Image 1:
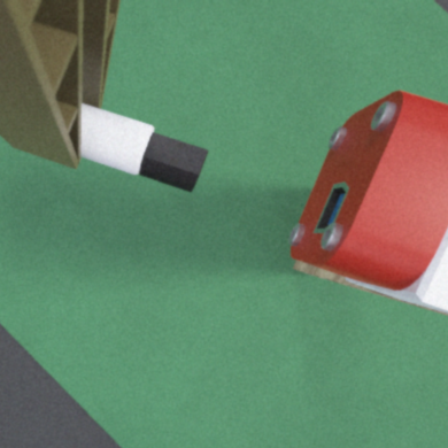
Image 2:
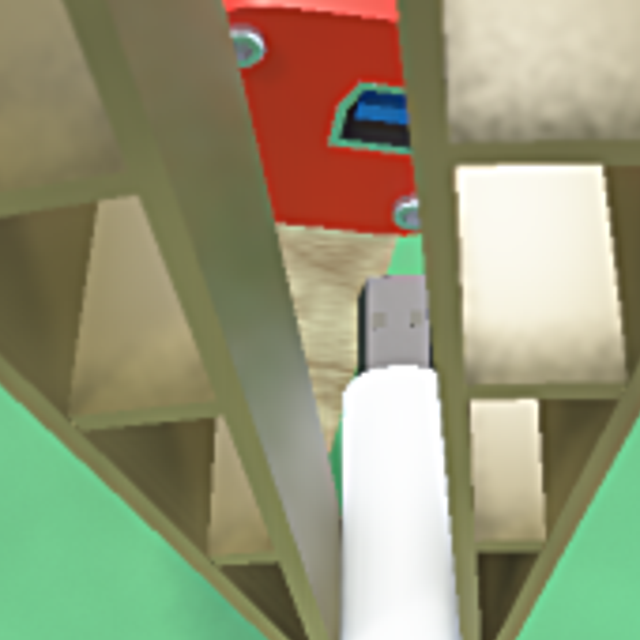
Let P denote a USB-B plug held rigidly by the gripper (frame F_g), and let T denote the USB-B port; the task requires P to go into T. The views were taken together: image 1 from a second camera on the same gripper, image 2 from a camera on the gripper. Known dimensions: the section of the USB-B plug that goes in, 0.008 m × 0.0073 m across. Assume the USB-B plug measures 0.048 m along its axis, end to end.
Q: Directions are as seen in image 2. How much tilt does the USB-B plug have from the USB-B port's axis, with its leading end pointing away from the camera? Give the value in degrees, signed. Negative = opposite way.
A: -1.3
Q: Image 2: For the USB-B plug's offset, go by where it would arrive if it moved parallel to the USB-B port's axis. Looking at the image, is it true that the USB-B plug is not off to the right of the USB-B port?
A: No
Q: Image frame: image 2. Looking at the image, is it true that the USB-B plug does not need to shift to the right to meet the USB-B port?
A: Yes
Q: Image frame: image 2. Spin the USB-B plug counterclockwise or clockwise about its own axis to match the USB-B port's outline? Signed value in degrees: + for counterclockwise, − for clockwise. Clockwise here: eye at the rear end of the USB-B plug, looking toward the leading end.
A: -16.3
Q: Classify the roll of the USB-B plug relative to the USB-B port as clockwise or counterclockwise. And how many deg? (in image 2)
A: 16.3° counterclockwise
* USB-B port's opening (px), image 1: [332, 208]
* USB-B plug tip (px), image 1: [201, 169]
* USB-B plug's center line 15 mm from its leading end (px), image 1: [132, 146]
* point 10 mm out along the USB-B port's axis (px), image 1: [283, 191]
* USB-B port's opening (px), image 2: [386, 119]
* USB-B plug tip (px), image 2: [400, 296]
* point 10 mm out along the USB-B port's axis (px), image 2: [386, 181]
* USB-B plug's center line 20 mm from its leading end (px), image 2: [400, 468]
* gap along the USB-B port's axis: 27 mm
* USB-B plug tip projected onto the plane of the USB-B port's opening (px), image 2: [399, 112]
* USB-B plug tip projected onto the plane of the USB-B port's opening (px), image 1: [332, 213]
